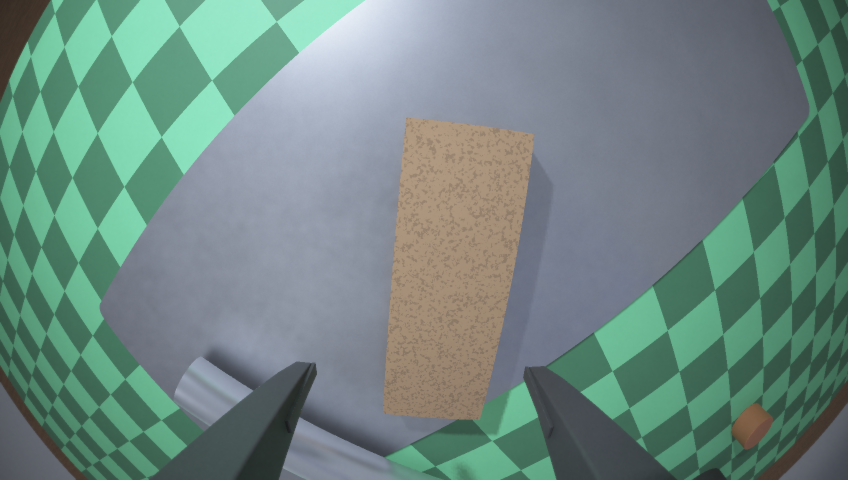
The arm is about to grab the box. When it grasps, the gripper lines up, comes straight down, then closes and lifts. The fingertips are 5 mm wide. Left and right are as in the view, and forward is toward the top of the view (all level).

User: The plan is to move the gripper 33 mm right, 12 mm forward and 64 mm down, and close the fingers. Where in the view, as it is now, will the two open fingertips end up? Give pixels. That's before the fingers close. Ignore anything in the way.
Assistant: (417, 272) and (556, 273)

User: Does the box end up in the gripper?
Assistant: No

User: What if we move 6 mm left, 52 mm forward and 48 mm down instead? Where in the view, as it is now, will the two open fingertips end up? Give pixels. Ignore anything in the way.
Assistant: (323, 194) and (491, 196)

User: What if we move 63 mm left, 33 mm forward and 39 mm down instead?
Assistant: (207, 243) and (354, 247)
